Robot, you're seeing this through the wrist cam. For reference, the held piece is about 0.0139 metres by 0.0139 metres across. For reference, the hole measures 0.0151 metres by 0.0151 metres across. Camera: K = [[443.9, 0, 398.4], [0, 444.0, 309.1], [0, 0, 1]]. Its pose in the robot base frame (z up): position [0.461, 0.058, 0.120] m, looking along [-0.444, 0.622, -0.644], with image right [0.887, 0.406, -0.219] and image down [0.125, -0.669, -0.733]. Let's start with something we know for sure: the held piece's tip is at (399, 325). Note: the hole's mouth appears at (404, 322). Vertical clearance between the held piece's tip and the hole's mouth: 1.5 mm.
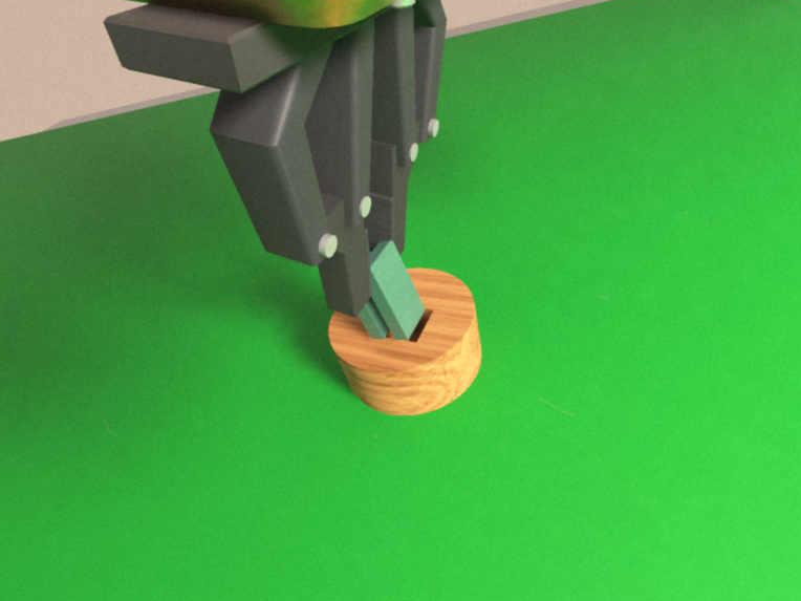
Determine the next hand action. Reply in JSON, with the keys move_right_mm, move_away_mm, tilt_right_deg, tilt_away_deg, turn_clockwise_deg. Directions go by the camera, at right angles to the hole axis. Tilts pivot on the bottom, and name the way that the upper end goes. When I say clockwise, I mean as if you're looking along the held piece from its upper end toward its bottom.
{"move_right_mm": 1.9, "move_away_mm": 2.1, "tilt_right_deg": 9, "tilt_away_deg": -7, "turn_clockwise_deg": -1}
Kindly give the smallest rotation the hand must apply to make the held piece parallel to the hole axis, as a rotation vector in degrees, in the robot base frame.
[0, 11, 0]
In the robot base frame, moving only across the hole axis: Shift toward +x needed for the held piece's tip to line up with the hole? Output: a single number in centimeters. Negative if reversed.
0.03
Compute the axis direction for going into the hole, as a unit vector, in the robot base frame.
[0.00, 0.00, -1.00]
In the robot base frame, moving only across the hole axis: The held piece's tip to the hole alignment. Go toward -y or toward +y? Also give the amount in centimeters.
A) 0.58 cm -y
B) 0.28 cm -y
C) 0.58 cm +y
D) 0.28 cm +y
D
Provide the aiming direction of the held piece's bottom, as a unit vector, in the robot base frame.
[0.20, -0.01, -0.98]
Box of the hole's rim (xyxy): [374, 305, 433, 341]
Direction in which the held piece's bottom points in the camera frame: [0.39, 0.75, 0.54]
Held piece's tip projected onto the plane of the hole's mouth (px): (400, 328)
